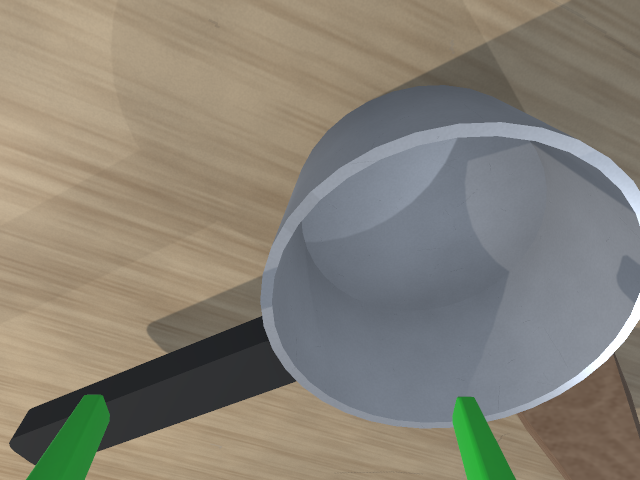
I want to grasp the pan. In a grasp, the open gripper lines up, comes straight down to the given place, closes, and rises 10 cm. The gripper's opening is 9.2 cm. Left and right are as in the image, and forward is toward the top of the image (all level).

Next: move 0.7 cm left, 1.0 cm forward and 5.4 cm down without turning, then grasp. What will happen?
It's held firmly, and lifts cleanly.
